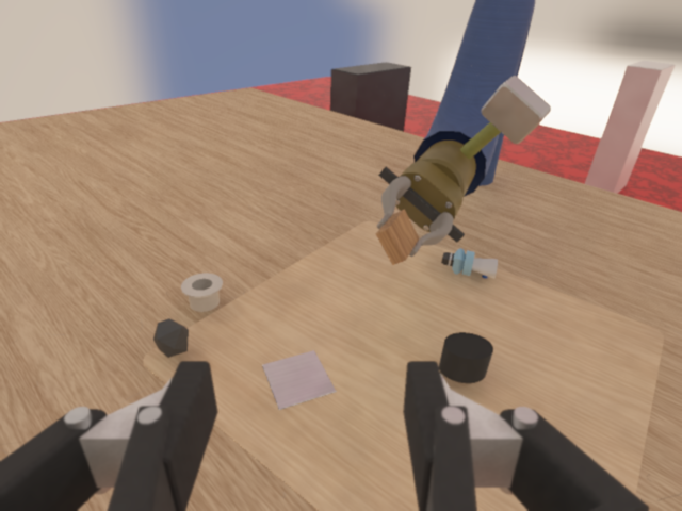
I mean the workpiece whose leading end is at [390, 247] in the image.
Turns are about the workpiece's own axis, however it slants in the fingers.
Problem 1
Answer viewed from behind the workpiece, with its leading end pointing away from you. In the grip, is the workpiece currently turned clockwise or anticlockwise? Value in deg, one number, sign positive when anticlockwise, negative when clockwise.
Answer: 22.7

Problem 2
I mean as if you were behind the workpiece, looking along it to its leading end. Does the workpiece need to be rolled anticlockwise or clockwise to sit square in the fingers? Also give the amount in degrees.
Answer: 22.7° clockwise

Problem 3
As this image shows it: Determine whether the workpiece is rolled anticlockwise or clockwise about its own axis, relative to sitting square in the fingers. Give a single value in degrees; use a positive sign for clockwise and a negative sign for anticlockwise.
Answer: 22.7
